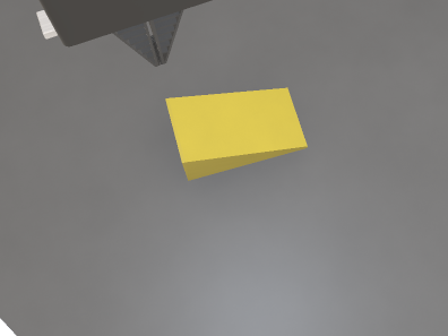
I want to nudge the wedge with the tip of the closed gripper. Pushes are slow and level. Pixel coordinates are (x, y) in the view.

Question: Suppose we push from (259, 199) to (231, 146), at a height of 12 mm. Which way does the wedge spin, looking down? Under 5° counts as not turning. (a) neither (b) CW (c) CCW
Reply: a
